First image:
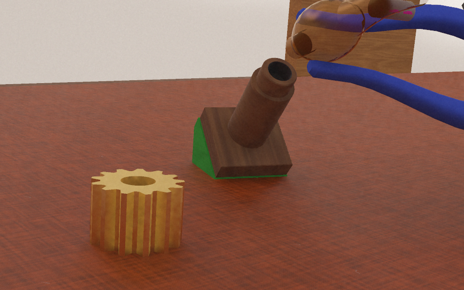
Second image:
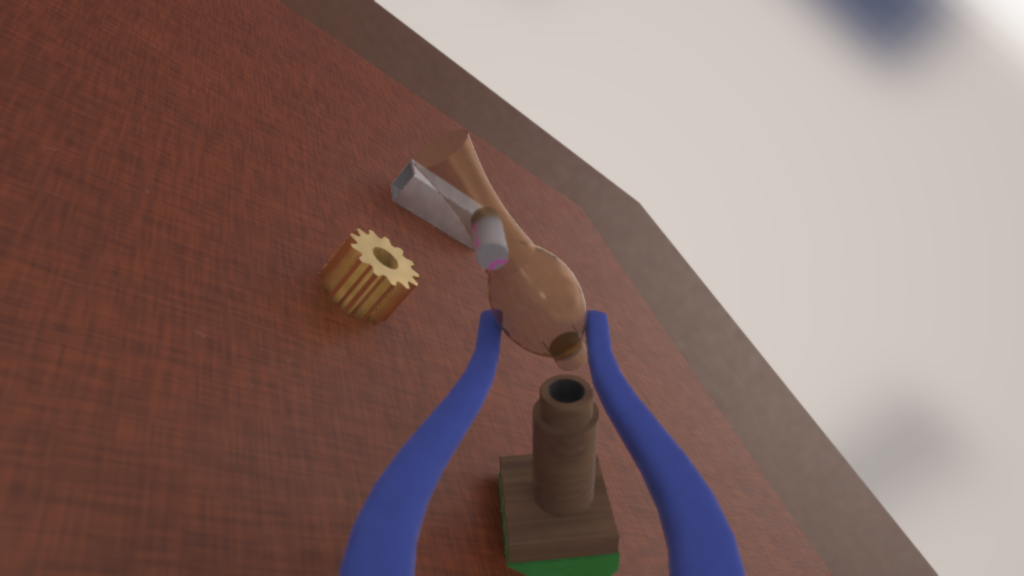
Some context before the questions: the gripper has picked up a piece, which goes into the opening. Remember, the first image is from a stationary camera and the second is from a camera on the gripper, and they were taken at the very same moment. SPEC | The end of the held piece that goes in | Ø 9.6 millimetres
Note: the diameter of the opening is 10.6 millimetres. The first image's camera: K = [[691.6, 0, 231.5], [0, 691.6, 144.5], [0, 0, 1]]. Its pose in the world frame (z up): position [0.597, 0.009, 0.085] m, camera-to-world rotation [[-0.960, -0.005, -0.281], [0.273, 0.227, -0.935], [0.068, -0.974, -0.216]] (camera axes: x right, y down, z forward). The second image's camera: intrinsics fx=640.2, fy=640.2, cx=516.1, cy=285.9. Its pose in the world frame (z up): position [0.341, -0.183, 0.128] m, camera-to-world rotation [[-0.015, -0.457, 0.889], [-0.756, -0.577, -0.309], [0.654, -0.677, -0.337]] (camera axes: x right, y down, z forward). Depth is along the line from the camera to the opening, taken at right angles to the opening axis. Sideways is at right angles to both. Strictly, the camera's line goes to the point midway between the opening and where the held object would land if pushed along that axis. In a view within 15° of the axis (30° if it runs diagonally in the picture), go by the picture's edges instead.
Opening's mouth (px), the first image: (280,71)
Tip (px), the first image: (294,47)
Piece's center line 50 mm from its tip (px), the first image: (370,8)
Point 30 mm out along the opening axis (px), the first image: (306,21)
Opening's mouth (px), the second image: (566,390)
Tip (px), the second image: (573,358)
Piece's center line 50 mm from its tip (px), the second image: (489,226)
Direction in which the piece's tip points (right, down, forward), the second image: [0.45, 0.69, 0.57]
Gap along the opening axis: 13.3 mm
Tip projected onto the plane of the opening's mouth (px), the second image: (571,394)
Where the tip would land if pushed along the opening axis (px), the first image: (283,69)
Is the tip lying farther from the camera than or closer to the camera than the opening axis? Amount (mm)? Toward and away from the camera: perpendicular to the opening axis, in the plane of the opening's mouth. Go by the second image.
Closer, 1.6 mm
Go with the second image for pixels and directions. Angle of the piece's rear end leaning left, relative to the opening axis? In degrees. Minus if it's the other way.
+25
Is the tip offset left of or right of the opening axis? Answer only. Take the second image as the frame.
Right
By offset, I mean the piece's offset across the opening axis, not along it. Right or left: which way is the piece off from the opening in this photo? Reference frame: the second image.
It's off to the right.
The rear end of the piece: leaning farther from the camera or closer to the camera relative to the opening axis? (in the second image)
Closer
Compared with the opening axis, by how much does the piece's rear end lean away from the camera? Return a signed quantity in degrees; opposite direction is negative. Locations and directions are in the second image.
-11
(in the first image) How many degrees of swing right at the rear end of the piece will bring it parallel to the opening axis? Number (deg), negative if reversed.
-20
